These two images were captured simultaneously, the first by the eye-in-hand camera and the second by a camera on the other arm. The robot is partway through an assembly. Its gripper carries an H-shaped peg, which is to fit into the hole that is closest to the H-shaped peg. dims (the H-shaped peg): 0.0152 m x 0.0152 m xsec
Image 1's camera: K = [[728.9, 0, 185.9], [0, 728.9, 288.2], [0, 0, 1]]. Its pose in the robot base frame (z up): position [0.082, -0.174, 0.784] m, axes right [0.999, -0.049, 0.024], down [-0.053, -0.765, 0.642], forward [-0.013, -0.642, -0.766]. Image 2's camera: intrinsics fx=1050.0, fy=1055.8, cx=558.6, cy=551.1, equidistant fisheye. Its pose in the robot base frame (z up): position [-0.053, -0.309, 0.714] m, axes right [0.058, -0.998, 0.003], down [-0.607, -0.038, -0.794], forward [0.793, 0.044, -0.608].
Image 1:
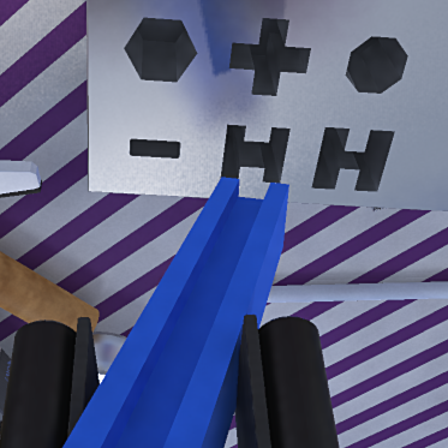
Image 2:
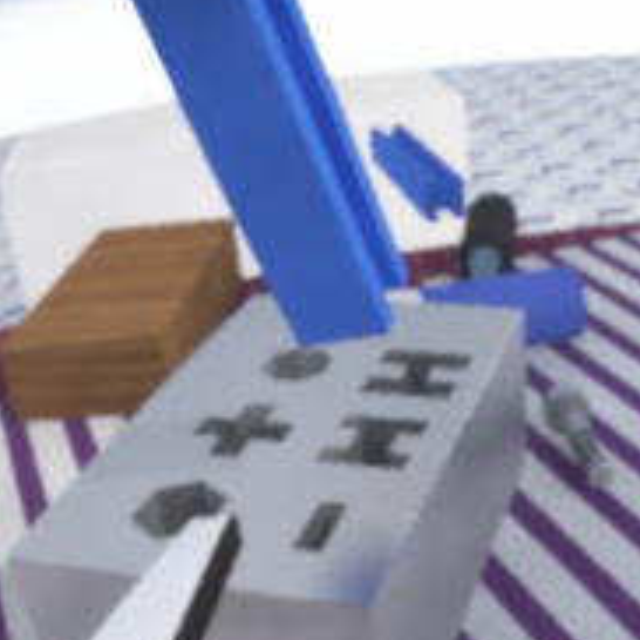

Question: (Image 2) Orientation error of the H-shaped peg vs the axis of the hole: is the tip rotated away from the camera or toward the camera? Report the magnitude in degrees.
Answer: away, 11°
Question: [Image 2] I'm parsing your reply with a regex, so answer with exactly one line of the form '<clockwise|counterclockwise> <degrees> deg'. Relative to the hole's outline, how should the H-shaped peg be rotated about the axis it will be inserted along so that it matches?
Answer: clockwise 4 deg
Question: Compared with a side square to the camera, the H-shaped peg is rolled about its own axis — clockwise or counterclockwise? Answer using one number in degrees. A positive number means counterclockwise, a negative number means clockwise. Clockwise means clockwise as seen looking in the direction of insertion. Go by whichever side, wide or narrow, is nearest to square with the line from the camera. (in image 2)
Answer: -27
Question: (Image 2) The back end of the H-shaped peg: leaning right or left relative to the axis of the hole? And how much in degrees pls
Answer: left, 15°
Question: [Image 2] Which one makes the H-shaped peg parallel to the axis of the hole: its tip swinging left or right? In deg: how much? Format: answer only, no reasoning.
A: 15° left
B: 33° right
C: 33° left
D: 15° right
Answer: A
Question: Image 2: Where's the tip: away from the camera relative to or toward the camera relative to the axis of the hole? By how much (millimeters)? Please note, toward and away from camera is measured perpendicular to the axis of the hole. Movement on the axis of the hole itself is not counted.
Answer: toward, 3 mm
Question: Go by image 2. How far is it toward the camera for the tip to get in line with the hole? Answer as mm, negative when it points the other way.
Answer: -3
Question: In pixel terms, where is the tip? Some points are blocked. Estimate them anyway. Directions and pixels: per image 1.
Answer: [252, 212]
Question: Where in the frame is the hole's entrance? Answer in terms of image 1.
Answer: [254, 154]
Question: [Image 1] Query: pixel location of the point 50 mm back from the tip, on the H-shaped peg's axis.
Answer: [205, 323]
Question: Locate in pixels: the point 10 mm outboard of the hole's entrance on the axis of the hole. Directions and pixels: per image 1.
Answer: [258, 175]
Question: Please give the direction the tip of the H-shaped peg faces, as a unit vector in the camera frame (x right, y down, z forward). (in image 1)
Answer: [0.23, -0.46, 0.86]
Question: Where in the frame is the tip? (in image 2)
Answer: [354, 309]
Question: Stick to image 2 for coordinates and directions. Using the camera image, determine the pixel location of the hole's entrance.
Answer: [373, 440]
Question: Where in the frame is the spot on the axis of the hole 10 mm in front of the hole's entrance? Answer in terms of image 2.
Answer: [368, 389]
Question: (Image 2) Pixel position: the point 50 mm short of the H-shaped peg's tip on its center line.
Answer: [231, 31]
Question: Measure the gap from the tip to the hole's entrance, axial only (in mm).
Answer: 26 mm
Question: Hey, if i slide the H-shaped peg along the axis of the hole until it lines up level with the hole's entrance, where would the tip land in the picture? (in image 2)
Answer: [369, 449]
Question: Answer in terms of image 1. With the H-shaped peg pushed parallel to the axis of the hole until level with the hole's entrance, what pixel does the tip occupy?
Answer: [243, 154]
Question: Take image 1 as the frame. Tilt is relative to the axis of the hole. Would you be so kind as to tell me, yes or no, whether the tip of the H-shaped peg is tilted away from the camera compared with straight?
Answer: Yes
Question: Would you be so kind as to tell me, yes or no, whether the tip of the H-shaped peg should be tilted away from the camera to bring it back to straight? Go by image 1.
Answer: No
